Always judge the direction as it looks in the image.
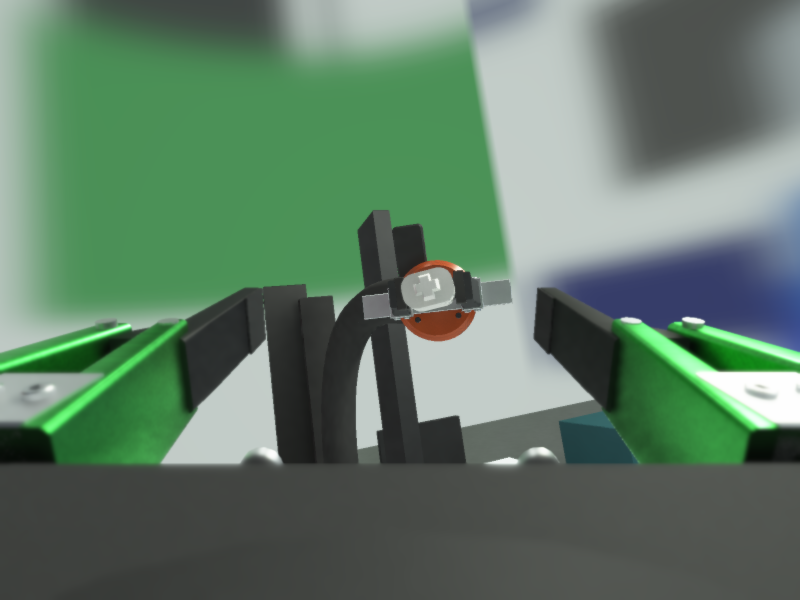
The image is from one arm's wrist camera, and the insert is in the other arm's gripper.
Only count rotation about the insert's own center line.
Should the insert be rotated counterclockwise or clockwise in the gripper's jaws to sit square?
Clockwise
